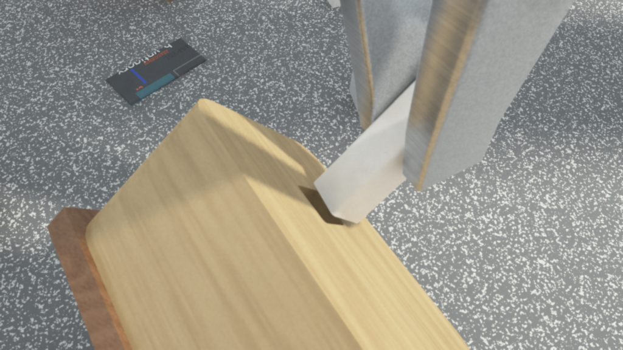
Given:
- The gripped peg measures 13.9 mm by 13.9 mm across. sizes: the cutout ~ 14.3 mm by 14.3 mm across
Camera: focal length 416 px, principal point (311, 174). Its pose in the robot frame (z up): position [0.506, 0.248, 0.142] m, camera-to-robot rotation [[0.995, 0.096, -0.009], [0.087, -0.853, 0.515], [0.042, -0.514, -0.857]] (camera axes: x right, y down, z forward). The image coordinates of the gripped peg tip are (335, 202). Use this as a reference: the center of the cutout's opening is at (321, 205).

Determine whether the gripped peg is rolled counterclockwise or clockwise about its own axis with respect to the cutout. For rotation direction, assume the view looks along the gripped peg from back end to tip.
clockwise
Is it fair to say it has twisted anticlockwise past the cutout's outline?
No
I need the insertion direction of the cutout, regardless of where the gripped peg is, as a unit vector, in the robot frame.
[-0.64, -0.52, -0.57]
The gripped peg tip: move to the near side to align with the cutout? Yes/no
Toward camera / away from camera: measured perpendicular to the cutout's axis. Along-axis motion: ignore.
yes
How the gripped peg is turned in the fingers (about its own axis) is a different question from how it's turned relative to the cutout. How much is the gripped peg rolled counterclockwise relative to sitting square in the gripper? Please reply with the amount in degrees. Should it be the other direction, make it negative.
0
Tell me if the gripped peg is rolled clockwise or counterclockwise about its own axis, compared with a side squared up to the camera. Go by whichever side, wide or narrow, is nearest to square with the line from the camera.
clockwise
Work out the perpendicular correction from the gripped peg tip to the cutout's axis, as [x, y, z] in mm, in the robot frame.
[-3.1, -2.8, 5.9]
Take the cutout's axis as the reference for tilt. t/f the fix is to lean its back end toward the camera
false
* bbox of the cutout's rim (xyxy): [296, 184, 344, 225]
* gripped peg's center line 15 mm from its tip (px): (370, 169)
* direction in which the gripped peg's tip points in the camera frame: [-0.66, 0.67, 0.33]
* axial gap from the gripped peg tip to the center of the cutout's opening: 2.2 mm
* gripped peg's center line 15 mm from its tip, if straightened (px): (371, 169)
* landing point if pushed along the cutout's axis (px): (330, 207)
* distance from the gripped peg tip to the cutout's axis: 7.2 mm
